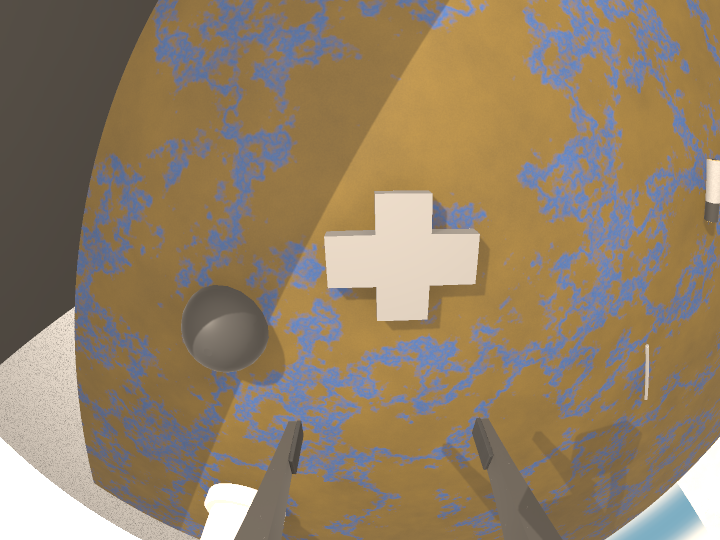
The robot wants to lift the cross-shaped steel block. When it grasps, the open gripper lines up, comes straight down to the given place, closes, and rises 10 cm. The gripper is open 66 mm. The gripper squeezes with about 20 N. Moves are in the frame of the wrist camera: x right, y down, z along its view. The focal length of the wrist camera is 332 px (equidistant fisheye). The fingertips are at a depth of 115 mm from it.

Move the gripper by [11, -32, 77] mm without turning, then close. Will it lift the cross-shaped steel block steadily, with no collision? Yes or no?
Yes

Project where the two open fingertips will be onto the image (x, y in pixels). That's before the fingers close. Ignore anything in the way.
[342, 317] and [453, 316]
